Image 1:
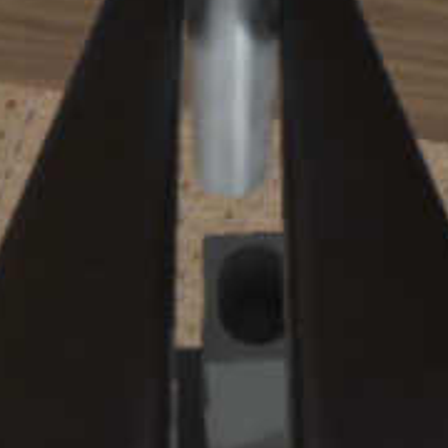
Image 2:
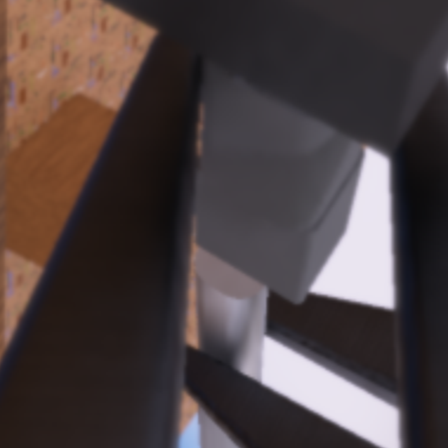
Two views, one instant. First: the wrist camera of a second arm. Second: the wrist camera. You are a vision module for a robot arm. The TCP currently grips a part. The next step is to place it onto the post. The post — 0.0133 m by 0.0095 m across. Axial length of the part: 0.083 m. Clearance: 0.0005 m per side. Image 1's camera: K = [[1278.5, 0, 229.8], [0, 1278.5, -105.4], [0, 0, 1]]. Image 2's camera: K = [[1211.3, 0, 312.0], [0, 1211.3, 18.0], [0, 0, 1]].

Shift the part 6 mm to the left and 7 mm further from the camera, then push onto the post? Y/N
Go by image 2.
No. Swing the part's back end 2° further from the camera, pivoting on its leading end. Twist it 3° clockwise, as seen from its back end. Then make that move, and guide it straight on.
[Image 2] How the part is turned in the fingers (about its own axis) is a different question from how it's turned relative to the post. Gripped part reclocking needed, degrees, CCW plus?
+30°
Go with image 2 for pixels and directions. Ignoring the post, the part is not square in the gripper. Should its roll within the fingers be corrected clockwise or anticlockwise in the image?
Anticlockwise
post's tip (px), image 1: (230, 147)
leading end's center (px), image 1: (255, 293)
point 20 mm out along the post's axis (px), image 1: (230, 213)
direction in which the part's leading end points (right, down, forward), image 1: [-0.02, -0.64, -0.77]
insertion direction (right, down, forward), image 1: [0.00, -0.61, -0.79]
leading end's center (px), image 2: (271, 235)
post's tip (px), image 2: (231, 266)
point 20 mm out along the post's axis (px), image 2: (231, 211)
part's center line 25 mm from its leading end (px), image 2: (281, 156)
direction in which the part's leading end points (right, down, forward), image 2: [-0.08, 0.56, 0.82]
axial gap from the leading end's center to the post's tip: 27 mm
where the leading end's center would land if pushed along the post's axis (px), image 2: (266, 307)
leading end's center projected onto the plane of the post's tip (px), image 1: (259, 213)
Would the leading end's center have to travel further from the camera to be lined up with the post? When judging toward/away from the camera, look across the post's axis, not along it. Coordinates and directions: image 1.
yes
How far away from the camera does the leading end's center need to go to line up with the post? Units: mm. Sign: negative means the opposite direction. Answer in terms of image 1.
+9
